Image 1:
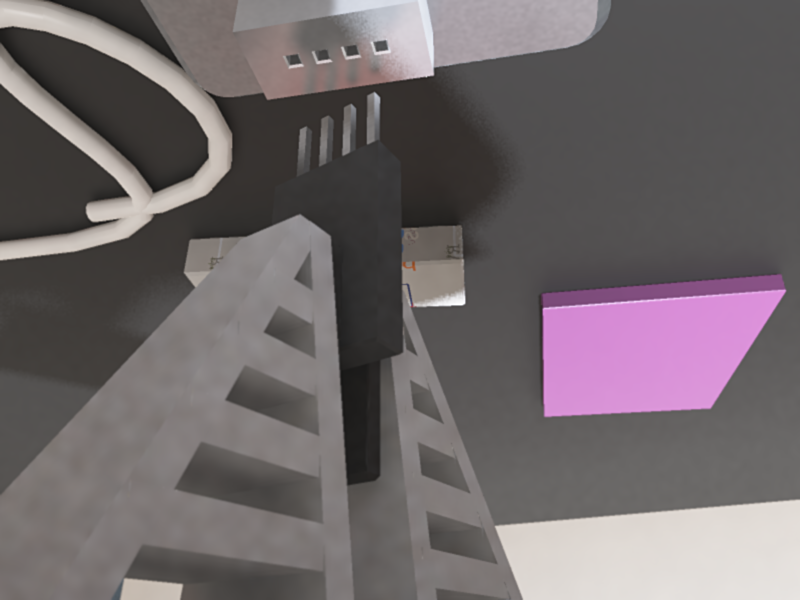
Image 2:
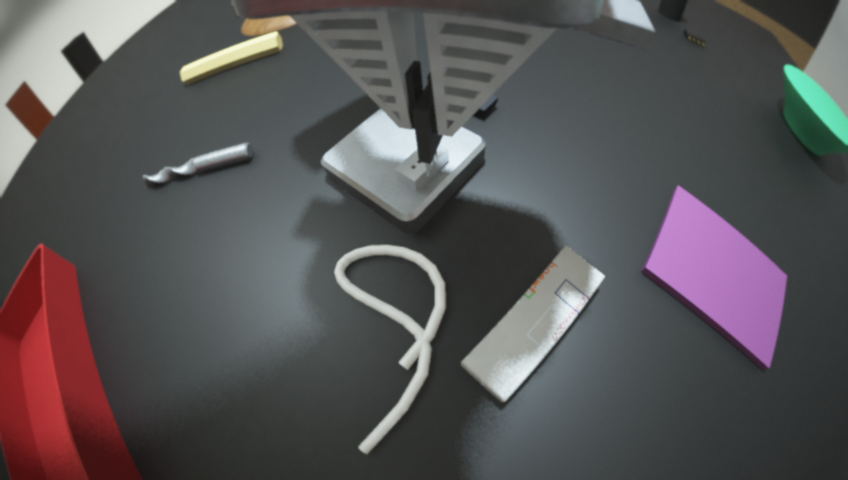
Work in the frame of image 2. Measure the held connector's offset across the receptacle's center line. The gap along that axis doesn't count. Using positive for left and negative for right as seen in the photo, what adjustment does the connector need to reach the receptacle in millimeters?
+4 mm

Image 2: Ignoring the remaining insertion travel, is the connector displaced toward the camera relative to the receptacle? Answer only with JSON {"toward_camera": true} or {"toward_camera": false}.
{"toward_camera": true}

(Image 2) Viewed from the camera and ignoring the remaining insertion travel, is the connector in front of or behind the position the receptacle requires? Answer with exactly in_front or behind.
in_front

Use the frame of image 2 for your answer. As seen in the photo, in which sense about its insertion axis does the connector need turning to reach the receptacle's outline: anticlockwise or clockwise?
clockwise

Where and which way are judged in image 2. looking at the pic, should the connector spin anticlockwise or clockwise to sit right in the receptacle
clockwise
